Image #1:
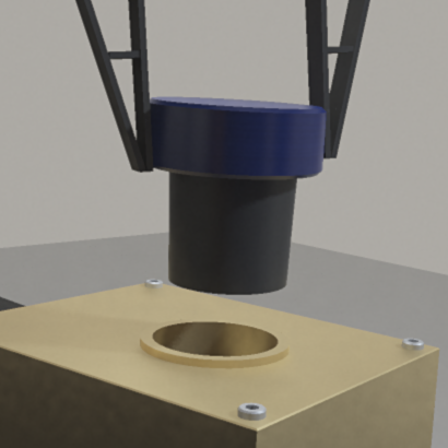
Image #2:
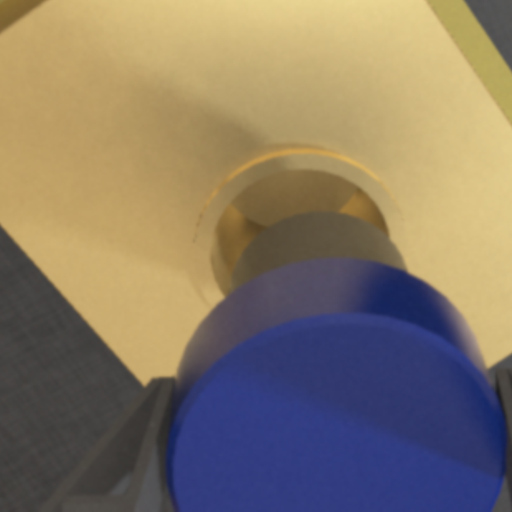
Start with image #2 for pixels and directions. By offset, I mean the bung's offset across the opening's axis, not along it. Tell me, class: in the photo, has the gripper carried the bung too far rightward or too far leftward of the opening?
It has carried it too far rightward.
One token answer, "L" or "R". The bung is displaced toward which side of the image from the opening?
R
